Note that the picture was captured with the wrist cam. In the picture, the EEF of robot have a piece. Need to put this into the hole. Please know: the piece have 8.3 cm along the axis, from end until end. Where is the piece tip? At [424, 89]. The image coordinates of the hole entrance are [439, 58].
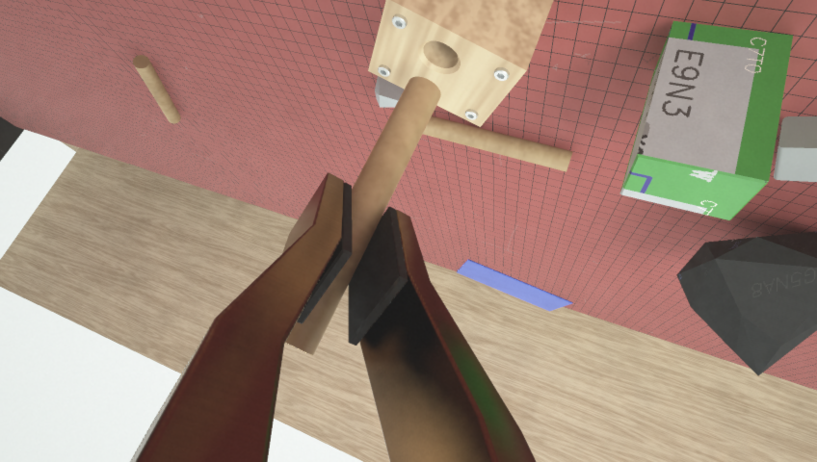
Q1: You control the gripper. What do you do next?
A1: It's lined up and straight, so slide it straight in.

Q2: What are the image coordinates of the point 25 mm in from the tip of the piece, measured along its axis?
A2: [390, 156]

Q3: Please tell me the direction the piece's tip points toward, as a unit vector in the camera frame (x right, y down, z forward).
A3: [0.40, -0.86, 0.32]

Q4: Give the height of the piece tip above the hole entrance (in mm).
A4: 12.4 mm

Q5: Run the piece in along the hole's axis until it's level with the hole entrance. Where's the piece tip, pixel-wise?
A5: [439, 57]
